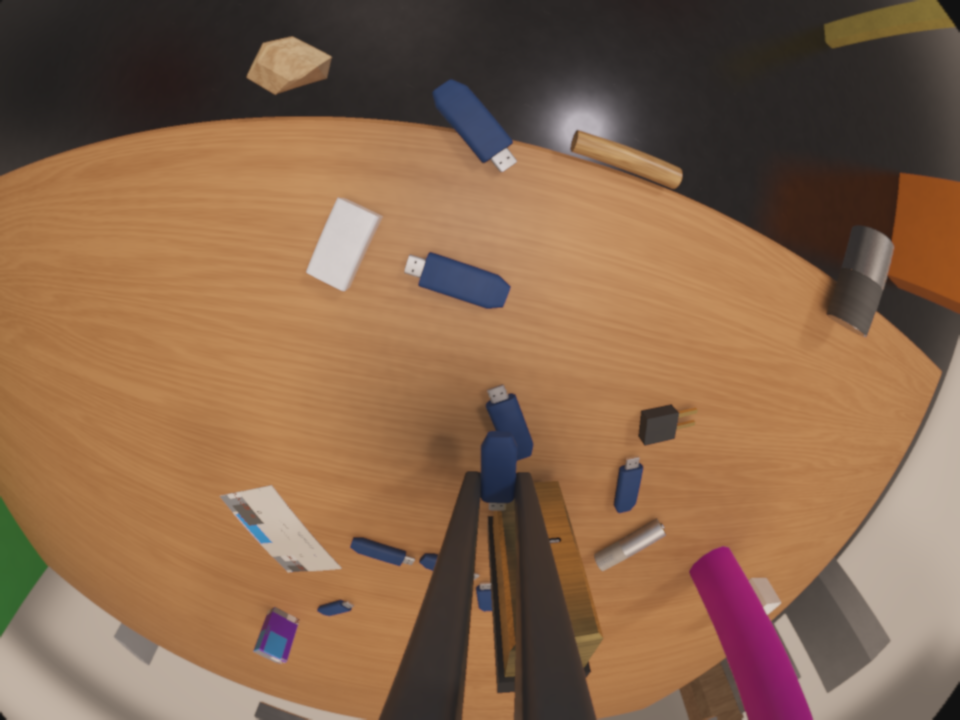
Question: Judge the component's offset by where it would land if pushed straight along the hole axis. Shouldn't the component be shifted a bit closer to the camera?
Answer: Yes

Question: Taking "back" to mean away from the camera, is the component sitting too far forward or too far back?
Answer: too far back

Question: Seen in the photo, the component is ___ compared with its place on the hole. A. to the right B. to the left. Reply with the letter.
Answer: B

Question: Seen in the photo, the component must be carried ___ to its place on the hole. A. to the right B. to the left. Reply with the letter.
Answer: A

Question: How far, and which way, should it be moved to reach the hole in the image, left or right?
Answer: 26.0 mm right
